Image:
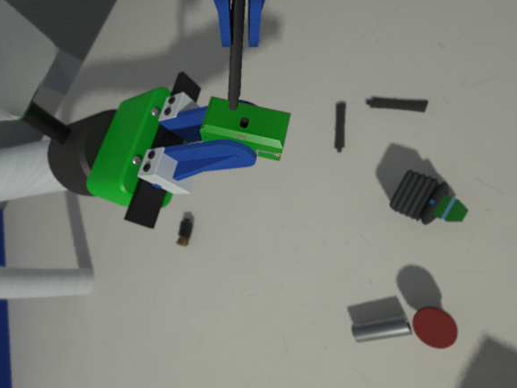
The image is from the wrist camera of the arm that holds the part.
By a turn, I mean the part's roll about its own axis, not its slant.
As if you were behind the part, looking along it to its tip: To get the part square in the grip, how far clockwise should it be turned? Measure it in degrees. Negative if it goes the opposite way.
-15
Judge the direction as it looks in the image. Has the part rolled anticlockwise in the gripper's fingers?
No
